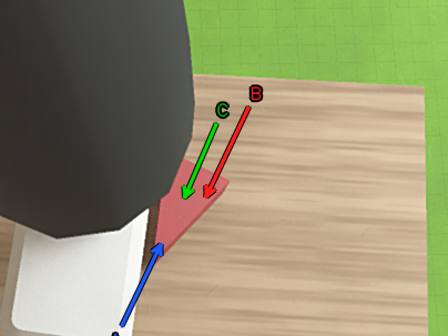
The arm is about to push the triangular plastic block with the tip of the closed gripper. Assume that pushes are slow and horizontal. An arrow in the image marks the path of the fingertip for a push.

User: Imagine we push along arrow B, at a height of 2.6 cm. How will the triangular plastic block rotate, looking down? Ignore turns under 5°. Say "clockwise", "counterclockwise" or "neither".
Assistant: clockwise

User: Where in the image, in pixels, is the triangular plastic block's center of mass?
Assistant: [181, 203]

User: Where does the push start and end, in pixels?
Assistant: From [248, 107] to [206, 196]
